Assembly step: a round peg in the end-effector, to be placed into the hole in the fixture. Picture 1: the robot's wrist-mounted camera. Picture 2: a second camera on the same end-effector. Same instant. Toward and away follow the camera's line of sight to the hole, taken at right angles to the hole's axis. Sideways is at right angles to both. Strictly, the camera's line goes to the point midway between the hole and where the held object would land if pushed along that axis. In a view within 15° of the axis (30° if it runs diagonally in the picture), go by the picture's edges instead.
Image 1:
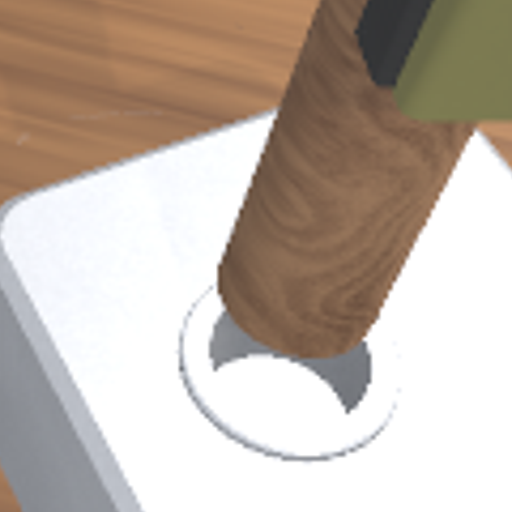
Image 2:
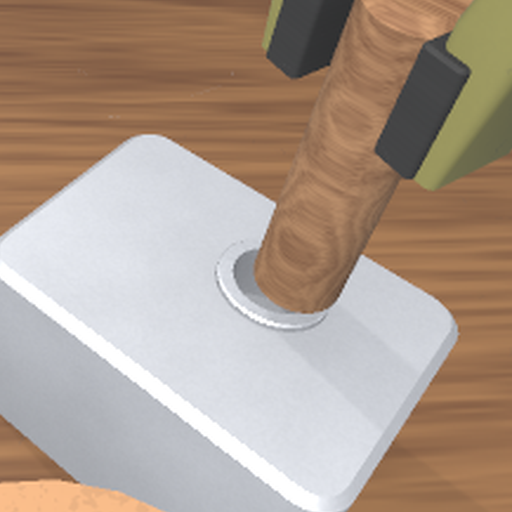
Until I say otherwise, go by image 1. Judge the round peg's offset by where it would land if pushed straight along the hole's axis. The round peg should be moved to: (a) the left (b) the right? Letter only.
b

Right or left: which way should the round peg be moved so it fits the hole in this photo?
right

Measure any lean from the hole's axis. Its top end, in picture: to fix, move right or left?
left

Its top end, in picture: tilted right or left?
right

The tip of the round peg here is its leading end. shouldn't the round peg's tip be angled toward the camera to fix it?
no

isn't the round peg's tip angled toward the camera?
yes

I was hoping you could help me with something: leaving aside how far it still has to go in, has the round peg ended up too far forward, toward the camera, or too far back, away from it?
back

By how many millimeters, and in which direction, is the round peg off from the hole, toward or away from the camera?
3.8 mm away from the camera
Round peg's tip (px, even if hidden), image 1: [290, 303]
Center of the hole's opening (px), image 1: [290, 356]
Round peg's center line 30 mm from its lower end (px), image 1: [375, 113]
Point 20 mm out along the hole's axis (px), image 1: [321, 248]
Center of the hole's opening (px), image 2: [274, 280]
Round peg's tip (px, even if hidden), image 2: [294, 283]
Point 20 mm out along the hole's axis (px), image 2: [308, 207]
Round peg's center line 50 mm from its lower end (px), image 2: [381, 88]
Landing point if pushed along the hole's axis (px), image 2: [287, 295]
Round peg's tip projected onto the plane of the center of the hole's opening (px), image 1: [285, 322]

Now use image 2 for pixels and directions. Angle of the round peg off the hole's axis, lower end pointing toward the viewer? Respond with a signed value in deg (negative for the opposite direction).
-7.0

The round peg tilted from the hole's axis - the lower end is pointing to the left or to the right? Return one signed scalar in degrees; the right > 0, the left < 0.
1.2
